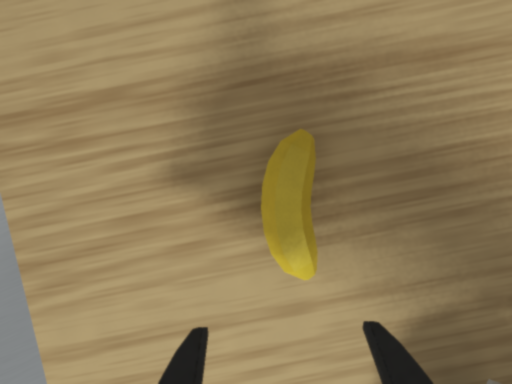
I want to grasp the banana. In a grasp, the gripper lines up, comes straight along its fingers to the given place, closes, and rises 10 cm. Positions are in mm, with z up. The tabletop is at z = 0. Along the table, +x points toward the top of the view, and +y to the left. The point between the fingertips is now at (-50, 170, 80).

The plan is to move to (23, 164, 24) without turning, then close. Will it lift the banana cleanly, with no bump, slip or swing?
No.

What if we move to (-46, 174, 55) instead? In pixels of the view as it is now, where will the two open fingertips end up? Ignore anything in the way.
(206, 297) and (335, 292)

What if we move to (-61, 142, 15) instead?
(270, 296) and (373, 292)

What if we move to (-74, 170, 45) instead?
(218, 345) and (339, 340)

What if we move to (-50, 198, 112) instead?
(99, 379) and (302, 372)

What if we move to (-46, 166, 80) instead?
(218, 320) and (372, 314)

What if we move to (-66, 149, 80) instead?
(262, 369) and (414, 364)

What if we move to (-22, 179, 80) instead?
(184, 259) and (341, 254)

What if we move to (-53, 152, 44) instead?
(254, 303) and (375, 298)
